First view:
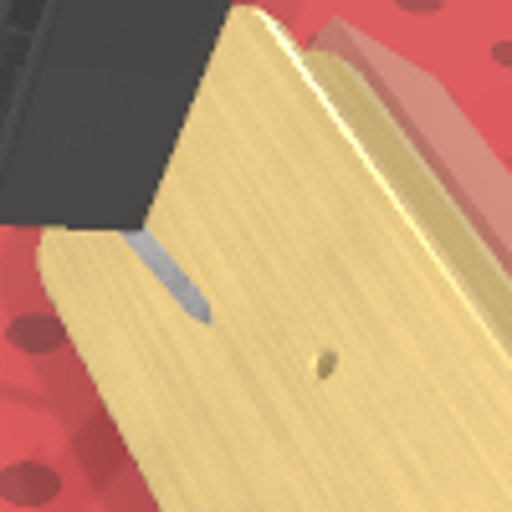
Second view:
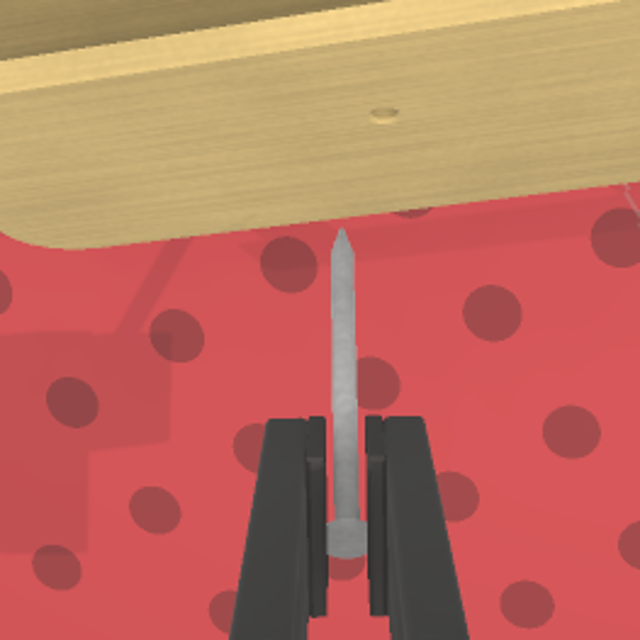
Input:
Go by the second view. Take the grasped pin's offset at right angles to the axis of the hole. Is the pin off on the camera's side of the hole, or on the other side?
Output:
the other side
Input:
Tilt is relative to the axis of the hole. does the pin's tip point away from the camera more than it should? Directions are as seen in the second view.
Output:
yes
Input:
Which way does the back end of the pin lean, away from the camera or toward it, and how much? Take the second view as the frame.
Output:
Toward the camera, 20 degrees.
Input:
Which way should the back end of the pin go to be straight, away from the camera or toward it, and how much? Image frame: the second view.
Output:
Away from the camera, 20 degrees.
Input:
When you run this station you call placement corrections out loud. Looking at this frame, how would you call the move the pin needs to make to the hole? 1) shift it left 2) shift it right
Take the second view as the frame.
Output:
2
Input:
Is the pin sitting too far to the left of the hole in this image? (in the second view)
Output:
Yes
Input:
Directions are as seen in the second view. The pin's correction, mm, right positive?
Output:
4 mm
